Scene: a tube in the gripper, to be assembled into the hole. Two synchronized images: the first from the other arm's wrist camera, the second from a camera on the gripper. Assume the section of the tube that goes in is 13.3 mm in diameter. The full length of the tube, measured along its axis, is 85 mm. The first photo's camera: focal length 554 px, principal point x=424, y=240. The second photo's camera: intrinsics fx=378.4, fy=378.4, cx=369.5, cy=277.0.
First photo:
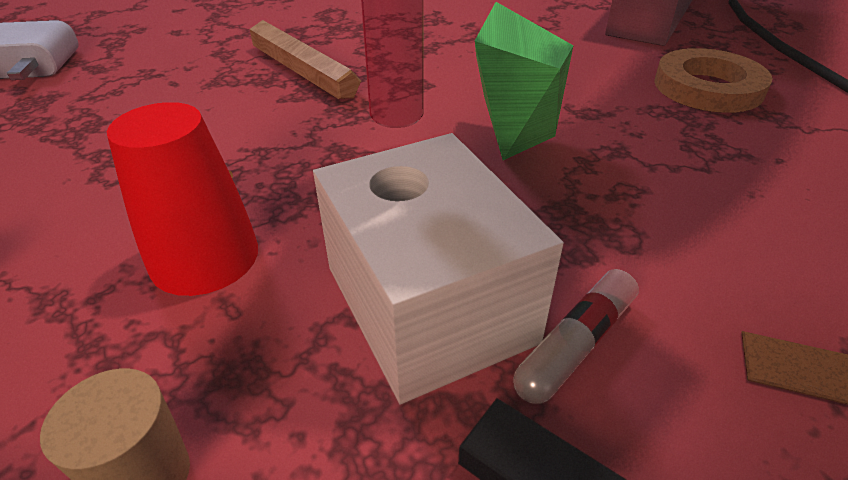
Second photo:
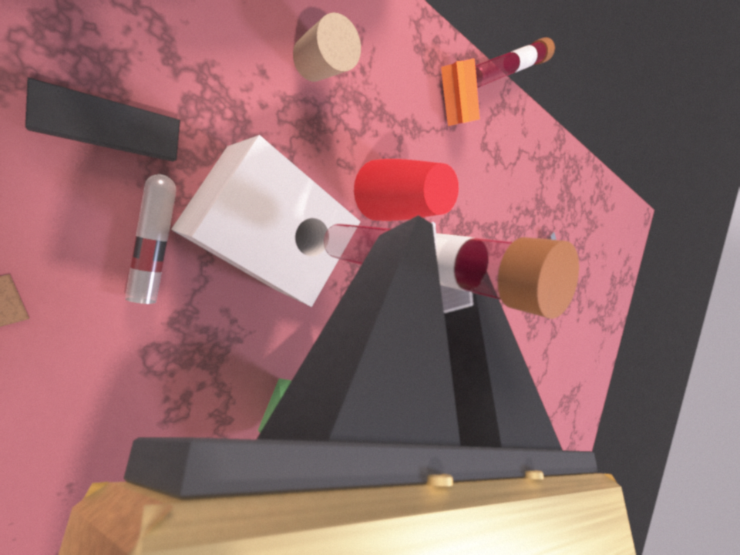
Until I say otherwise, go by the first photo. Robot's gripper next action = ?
It's lined up and straight, so push it straight in.
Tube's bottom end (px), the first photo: x=396, y=115
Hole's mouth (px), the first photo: x=399, y=183
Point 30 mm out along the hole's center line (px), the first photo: x=394, y=79
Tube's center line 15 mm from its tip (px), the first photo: x=394, y=56
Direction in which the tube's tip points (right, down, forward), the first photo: [0.00, 0.75, 0.66]
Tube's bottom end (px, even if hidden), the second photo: x=337, y=240
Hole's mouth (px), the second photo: x=312, y=237
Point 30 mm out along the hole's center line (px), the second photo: x=352, y=244
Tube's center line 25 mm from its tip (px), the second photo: x=378, y=248
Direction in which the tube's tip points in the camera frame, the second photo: [-0.59, -0.17, 0.79]
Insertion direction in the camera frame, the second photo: [-0.60, -0.17, 0.78]
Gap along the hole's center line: 21 mm
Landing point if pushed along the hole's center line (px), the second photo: x=311, y=236
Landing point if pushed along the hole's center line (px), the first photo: x=399, y=184
